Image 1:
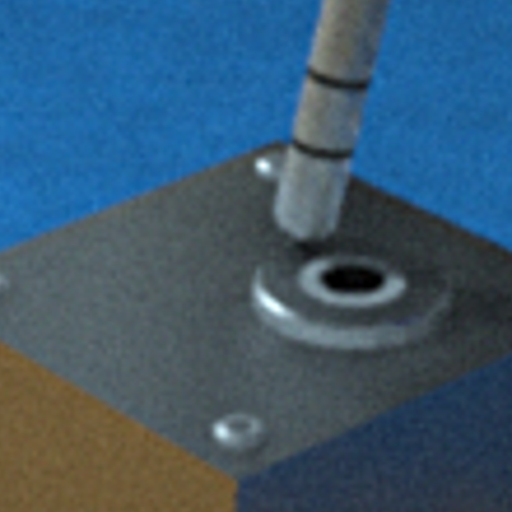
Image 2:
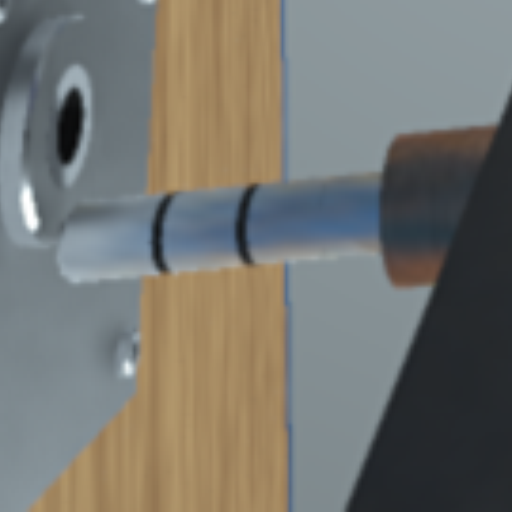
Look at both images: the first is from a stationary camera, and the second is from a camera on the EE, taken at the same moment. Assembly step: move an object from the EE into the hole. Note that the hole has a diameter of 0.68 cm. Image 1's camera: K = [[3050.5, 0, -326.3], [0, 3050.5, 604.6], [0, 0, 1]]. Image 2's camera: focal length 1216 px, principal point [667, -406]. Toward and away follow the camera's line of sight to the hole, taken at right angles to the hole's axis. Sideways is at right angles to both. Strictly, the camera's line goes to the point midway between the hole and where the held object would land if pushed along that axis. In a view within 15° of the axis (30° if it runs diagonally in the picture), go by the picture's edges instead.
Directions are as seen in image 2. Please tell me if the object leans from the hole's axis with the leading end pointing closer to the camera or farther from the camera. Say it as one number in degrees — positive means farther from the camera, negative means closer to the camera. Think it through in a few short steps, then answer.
If it were straight, the object would be seen about 71° from end-on
It's seen about 61° from end-on
Its rear end leans 71 - 61 = 10° closer to the camera, so its leading end points farther from the camera
Answer: 10
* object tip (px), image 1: [302, 228]
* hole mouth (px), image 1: [352, 280]
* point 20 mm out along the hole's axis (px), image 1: [366, 99]
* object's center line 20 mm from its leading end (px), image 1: [346, 45]
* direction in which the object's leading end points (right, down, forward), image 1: [-0.12, 0.85, 0.51]
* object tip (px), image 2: [70, 242]
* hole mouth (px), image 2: [70, 126]
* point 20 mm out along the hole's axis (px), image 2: [291, 110]
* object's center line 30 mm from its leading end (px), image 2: [400, 209]
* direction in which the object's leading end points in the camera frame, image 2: [-0.99, 0.12, 0.05]
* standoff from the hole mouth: 1.4 mm
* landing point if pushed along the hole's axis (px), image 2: [53, 243]
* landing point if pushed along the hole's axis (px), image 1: [301, 240]
